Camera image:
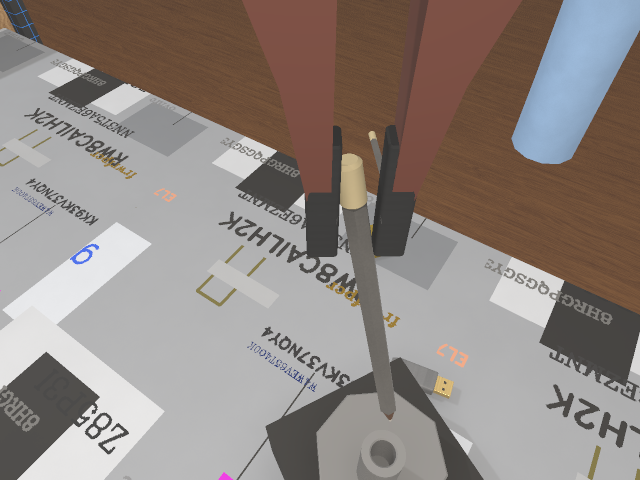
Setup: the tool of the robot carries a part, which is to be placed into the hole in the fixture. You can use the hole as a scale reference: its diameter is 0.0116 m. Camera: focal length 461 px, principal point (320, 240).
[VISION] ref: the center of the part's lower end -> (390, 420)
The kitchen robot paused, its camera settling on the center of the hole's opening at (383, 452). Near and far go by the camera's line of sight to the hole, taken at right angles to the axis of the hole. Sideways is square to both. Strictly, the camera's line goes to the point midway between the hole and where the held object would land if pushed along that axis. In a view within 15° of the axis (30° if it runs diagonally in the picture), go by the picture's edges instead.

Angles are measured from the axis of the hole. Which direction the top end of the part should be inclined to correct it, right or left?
It should be inclined to the right.
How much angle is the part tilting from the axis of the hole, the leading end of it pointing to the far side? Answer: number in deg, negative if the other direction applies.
-3
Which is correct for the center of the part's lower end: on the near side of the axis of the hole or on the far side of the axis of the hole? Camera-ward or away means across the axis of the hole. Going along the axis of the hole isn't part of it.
far side
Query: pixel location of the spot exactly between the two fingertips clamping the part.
(354, 246)
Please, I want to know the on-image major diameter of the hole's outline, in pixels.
28
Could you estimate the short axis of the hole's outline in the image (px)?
25
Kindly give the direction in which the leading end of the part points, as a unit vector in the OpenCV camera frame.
[0.18, 0.73, 0.66]
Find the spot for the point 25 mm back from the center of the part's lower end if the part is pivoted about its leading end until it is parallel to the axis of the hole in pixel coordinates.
(397, 399)
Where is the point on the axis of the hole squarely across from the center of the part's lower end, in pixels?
(386, 444)
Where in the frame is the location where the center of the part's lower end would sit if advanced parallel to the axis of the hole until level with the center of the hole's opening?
(387, 429)
